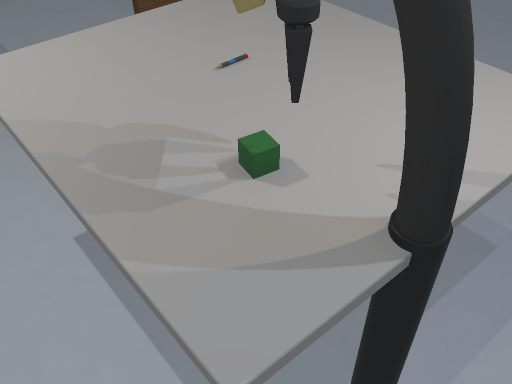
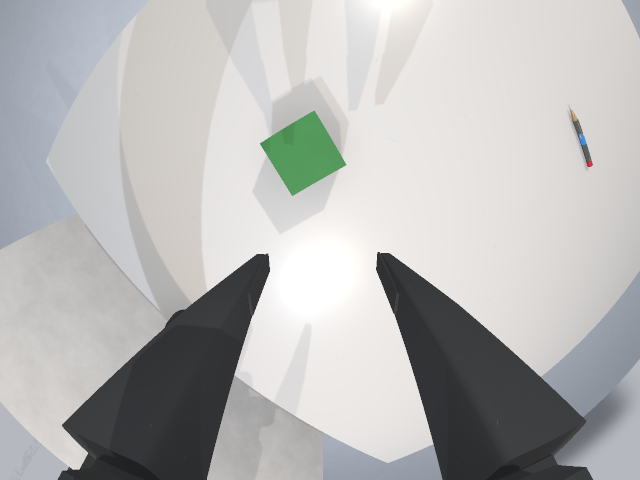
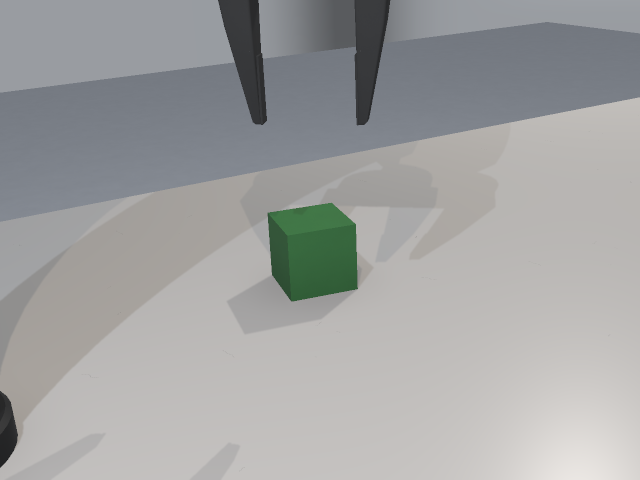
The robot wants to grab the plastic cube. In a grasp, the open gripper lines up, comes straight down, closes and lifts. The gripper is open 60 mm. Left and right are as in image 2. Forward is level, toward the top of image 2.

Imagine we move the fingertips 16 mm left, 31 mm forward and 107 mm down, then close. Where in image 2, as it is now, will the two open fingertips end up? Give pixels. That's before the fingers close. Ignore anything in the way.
(271, 180) and (337, 179)

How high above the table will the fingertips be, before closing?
31 mm

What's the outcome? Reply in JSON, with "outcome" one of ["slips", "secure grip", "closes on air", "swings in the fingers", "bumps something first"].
{"outcome": "slips"}
